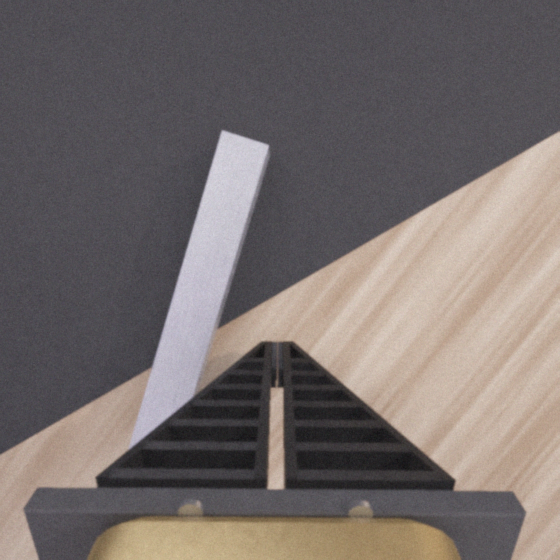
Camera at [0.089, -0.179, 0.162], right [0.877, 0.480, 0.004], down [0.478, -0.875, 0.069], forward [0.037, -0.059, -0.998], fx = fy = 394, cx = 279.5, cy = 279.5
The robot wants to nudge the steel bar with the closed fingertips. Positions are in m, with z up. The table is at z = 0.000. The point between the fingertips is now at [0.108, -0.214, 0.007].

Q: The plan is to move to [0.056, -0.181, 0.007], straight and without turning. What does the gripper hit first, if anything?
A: The steel bar
